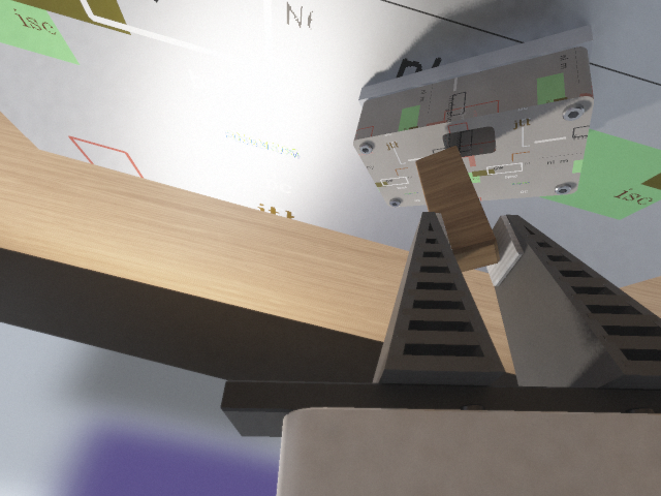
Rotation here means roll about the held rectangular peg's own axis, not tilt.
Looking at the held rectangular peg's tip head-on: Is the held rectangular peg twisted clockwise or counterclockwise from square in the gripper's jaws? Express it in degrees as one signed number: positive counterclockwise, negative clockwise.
-28.8
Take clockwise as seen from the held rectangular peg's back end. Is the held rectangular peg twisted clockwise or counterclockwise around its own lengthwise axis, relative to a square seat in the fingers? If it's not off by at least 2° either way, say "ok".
counterclockwise
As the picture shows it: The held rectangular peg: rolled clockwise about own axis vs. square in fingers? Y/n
no
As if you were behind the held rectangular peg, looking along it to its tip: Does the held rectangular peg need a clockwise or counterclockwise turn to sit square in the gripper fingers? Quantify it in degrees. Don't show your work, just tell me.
28.8° clockwise
